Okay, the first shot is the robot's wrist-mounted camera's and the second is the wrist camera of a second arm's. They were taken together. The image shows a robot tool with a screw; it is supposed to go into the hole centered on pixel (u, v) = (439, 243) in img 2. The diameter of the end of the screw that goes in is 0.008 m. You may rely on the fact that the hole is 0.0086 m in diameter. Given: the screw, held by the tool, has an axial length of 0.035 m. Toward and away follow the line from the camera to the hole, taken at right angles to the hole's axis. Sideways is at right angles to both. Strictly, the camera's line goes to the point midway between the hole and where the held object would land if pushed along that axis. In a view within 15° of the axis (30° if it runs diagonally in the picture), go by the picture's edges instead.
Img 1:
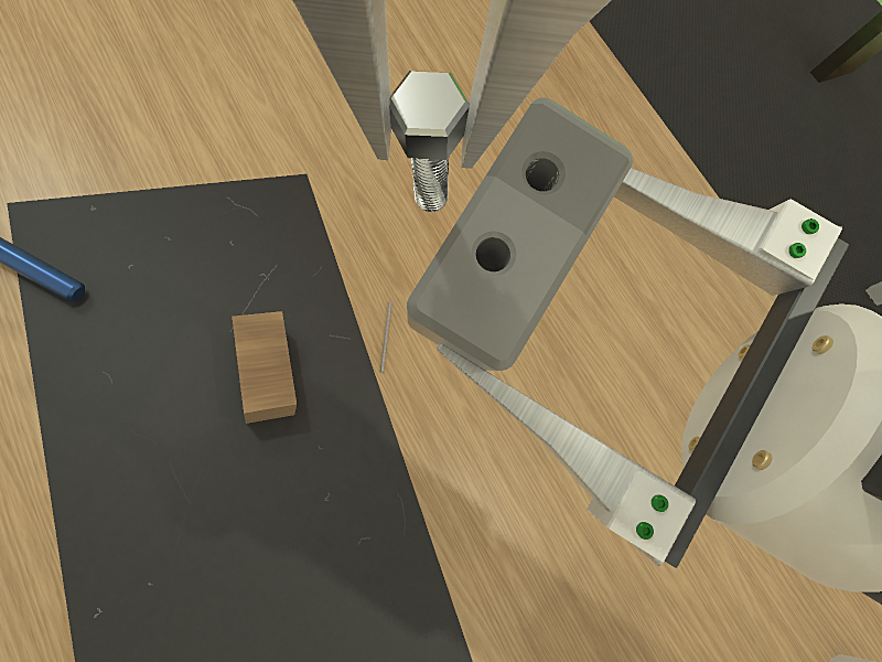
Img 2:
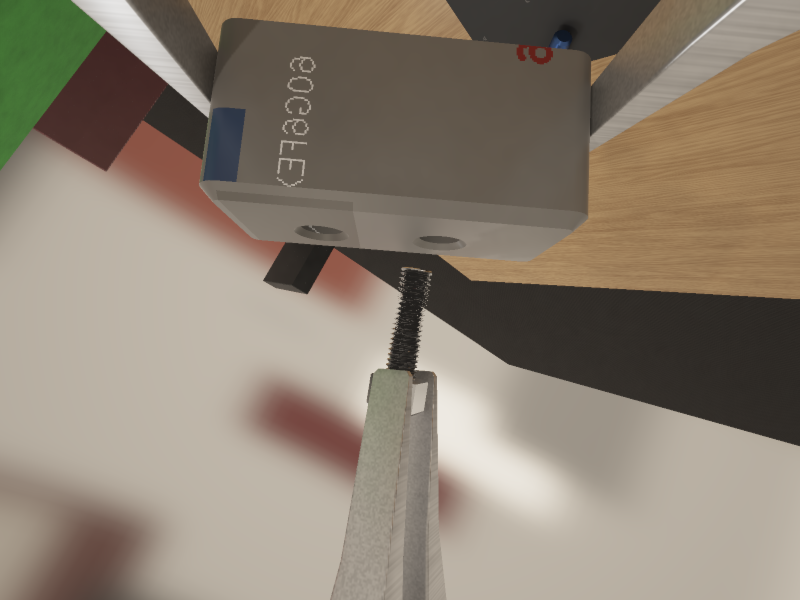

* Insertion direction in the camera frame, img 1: [-0.06, 0.07, 1.00]
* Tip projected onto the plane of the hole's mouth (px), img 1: (431, 200)

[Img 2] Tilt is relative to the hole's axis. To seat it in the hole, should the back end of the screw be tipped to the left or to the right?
right
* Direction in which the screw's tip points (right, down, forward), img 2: [0.16, -0.99, 0.01]
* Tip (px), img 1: (431, 197)
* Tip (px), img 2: (416, 269)
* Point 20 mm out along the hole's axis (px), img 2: (432, 341)
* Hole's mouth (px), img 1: (494, 253)
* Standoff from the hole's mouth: 2 mm

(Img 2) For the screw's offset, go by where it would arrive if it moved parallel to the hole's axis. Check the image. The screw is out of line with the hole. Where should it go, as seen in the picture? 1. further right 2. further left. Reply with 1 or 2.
1

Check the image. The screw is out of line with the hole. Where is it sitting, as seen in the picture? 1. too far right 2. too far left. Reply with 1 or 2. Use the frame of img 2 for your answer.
2
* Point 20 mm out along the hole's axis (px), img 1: (511, 230)

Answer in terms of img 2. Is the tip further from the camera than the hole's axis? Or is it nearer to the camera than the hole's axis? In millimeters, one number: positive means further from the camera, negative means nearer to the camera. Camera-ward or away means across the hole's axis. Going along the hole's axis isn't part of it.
20
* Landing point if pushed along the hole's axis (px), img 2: (417, 262)

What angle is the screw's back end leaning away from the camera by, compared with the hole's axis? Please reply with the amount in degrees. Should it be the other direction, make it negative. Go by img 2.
7

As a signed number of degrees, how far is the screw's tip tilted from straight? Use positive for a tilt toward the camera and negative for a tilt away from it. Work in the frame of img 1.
+6°

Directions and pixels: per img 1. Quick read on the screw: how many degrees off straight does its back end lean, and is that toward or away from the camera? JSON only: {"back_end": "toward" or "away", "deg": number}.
{"back_end": "away", "deg": 6}
